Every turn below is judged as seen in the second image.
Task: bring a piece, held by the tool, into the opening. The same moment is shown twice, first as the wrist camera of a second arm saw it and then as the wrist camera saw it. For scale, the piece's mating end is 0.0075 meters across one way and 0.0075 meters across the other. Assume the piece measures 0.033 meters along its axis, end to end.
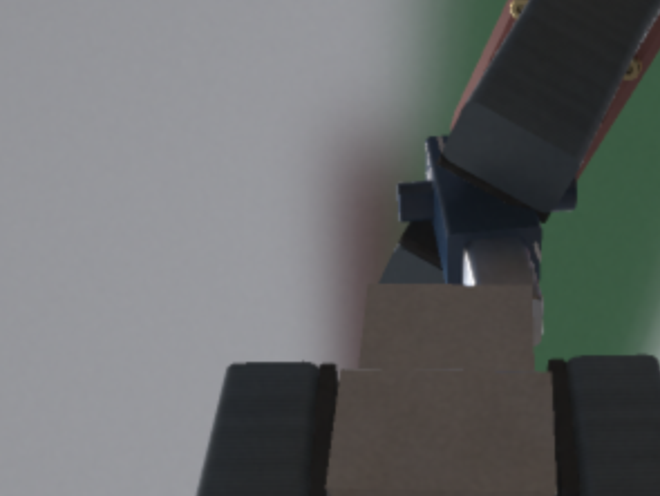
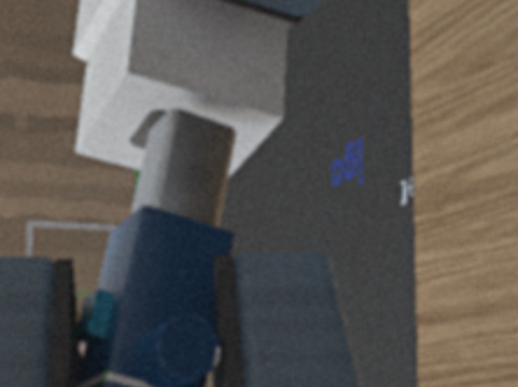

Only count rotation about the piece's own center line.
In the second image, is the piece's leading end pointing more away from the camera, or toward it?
Away
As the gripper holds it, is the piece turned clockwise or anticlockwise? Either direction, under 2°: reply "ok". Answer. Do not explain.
Clockwise
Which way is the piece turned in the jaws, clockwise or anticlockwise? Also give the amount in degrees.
20° clockwise
